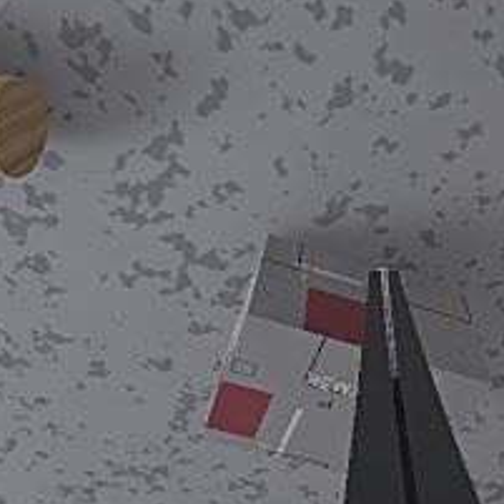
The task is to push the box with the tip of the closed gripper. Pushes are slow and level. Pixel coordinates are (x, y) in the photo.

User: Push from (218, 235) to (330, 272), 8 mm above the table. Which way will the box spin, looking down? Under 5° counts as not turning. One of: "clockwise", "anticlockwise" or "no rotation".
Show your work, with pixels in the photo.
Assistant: In the photo, it goes mostly right.
The center of mass is at (341, 362). Projected to the push's height, it's at (342, 336).
The push's line passes above the center of mass.
Pushing right, above the center of mass, turns it clockwise.
Answer: clockwise
